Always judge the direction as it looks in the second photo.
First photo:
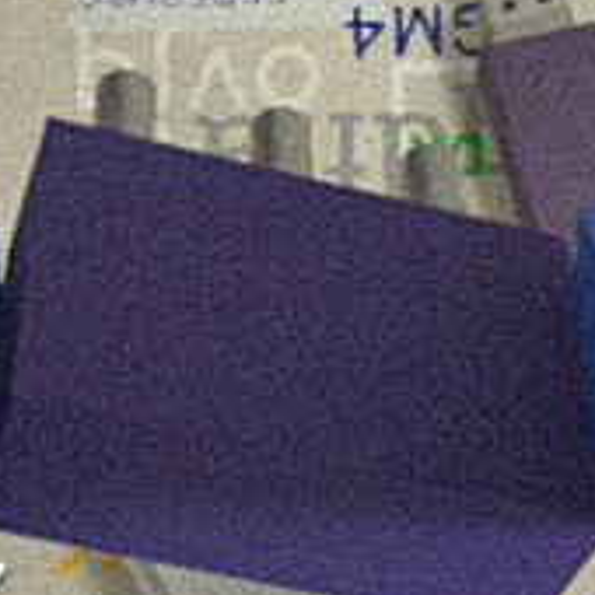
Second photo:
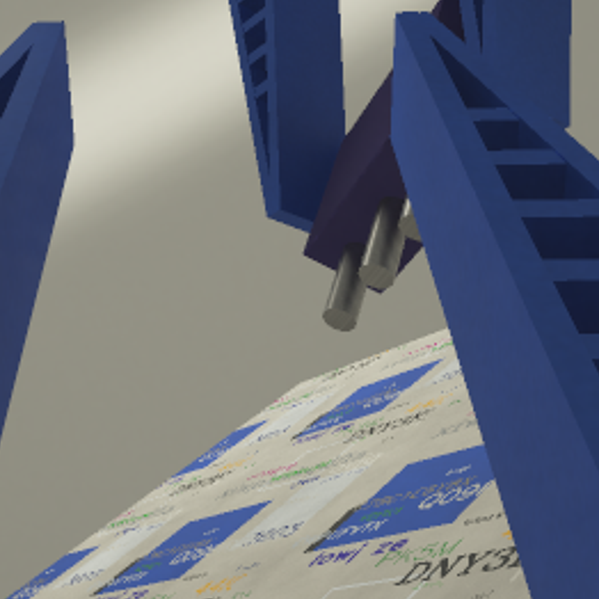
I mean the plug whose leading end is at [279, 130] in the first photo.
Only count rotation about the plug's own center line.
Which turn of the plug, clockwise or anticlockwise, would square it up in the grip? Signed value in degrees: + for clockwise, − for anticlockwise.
+19
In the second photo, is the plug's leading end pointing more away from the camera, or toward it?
toward
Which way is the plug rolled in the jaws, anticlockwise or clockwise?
anticlockwise
